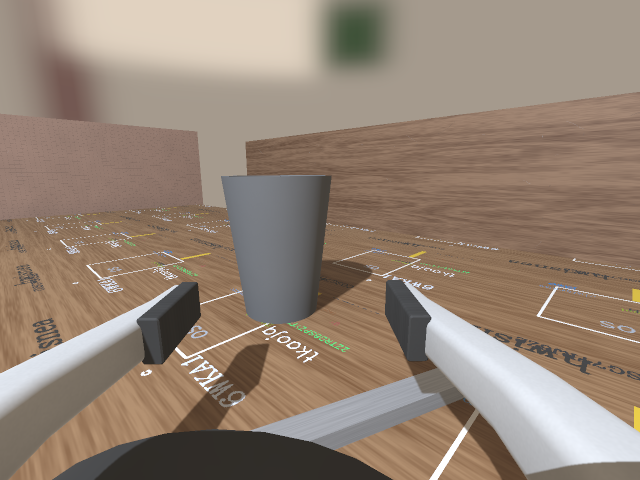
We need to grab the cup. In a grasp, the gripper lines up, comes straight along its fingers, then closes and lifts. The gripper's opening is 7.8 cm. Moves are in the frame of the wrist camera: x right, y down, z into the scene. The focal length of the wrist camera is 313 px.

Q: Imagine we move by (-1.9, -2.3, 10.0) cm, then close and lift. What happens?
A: It's held firmly, and lifts cleanly.
